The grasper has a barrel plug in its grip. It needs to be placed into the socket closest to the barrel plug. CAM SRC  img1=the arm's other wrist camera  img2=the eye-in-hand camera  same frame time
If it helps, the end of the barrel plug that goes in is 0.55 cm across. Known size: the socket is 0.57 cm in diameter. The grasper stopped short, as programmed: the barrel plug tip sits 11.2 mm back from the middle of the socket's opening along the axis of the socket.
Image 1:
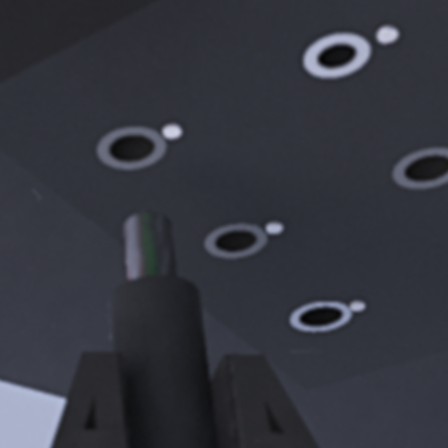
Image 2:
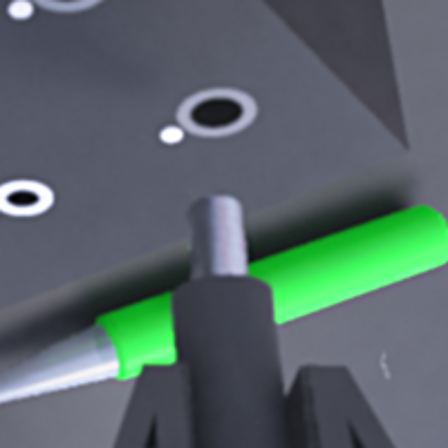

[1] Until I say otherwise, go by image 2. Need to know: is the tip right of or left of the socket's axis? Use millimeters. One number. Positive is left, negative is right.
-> 1.2
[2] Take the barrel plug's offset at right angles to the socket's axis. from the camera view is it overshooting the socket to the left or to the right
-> to the left
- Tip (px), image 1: (147, 220)
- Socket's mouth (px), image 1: (131, 148)
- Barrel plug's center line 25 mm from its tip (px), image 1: (164, 411)
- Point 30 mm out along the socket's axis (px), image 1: (149, 365)
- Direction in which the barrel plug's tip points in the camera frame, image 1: [0.04, -0.83, 0.55]
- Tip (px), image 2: (213, 203)
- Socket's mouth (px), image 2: (216, 112)
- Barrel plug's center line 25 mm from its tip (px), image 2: (233, 429)
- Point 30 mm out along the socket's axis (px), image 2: (239, 363)
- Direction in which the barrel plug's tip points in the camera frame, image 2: [0.02, -0.88, 0.48]
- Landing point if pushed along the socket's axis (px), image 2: (205, 116)
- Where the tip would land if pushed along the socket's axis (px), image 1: (140, 144)
